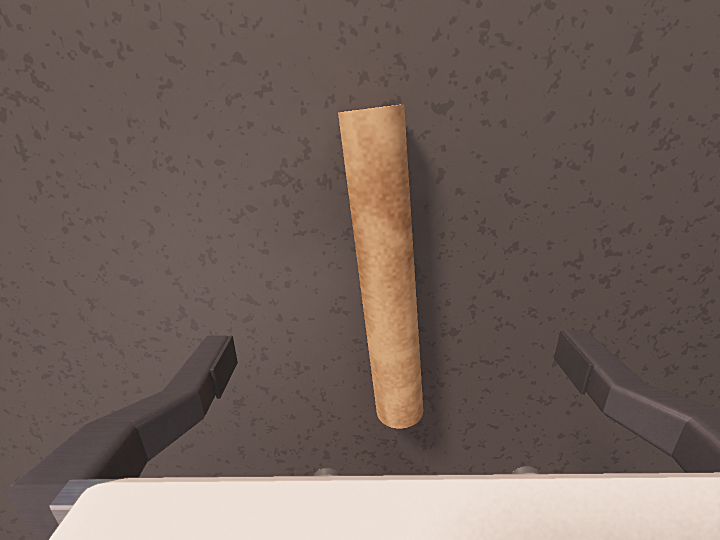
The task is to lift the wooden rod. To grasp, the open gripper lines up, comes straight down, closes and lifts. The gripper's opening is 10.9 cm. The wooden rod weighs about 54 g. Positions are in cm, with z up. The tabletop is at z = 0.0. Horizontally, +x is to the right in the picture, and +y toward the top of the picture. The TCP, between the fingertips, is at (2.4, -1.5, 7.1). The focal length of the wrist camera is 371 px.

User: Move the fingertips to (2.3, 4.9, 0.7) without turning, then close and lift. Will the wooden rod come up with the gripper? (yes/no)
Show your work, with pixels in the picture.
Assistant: Open fingertips: (260, 135) and (514, 130)
Their height above the table: 0.7 cm
Way in: clear.
The fingers overlap it by 2.0 cm from their tips.
Width at the pads: 2.7 cm
Once gripped, the pads press on it head-on.
Weight: about 54 g
Center of mass: (387, 285), 7.0 cm horizontally from the middle of where it's gripped
The pads can hold that.
Answer: yes
